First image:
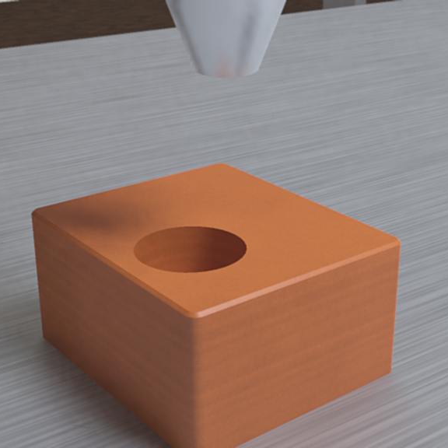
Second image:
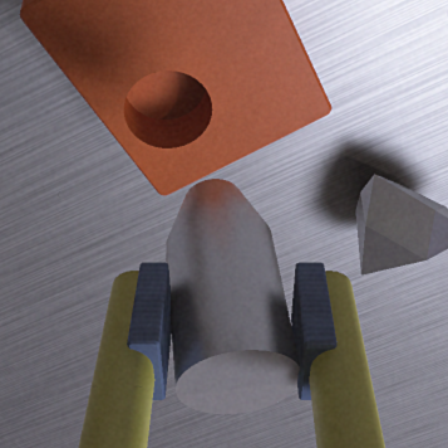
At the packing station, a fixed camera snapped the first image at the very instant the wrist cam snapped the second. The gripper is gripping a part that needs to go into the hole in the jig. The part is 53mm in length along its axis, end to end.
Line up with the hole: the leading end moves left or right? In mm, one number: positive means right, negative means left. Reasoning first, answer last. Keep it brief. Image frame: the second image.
Leading end at x=213, y=199, hole at x=168, y=111
Gap along the axis ≈ 43.0 mm
Pushed straight in, it lands at x=197, y=110
Its miss has a component of 28.3 px right
Scale that way ≈ 3.32 px/mm
Offset = 28.3 / 3.32 = 8.5 mm
Answer: -8.5

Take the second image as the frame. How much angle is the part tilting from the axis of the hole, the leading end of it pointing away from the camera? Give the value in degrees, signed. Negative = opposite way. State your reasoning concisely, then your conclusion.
If it were straight, the part would be seen about 39° from end-on
It's seen about 45° from end-on
Its back end leans 45 - 39 = 6° away from the camera, so its leading end points towards the camera
Answer: -6

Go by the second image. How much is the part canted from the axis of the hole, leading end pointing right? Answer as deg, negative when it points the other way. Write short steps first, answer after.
Leading end at x=213, y=199
50 mm back along its center line: x=237, y=373
If it were straight, that would be at x=241, y=357
The difference has a component of 5.3 px left
At about 4.97 px/mm, that's 5.3 / 4.97 = 1.1 mm
Its back end leans asin(1.1 / 50) = 1° that way, so its leading end points right
Answer: 1

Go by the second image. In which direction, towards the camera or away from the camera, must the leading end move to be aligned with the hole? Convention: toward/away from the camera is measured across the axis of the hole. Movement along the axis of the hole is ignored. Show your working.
The second image: leading end at x=213, y=199, hole at x=168, y=111
The first image: leading end at x=225, y=66, hole at x=190, y=248
Let g be the gap along the axis, d the offset away from the second image's camera, and s the offset to the right in the second image
s ≈ 8.5 mm
In the second image it looks 22.9 mm out along the axis: 0.52 g + 0.86 d - 0.04 s = 22.9
In the first image it looks 39.5 mm out along the axis: 0.91 g - 0.4 d + 0.09 s = 39.5
Solving: g = 43.0 mm, d = 1.0 mm
Answer: Towards
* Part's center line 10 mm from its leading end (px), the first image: x=225, y=21
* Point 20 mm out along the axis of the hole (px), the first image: x=188, y=167
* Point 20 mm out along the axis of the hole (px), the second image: x=173, y=149
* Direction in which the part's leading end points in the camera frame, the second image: [-0.12, -0.76, 0.64]
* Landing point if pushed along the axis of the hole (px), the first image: x=226, y=246

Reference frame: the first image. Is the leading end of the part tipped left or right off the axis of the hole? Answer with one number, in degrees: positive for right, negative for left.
0
